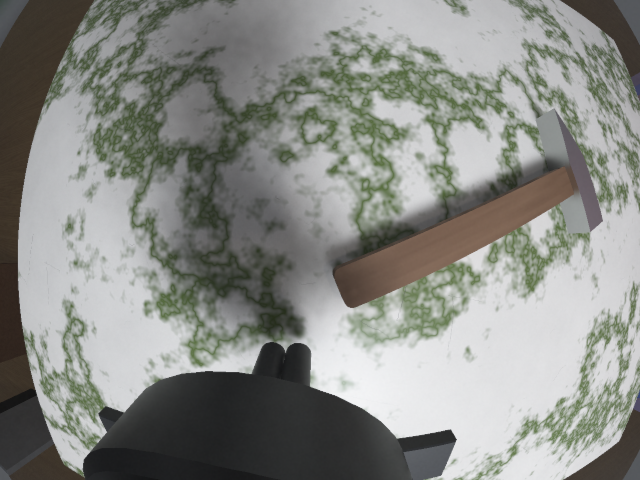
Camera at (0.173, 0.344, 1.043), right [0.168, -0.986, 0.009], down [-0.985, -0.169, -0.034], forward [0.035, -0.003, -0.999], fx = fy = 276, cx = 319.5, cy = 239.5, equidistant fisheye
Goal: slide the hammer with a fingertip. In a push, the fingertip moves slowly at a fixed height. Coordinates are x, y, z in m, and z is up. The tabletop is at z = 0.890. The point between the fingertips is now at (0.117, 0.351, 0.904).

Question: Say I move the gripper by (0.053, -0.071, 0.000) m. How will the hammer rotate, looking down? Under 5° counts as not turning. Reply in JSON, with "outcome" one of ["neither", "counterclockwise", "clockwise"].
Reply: {"outcome": "neither"}

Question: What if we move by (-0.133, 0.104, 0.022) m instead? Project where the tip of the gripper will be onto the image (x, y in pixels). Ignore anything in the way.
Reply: (124, 476)

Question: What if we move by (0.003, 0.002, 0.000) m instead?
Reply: (284, 346)

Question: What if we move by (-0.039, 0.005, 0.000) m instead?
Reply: (269, 409)
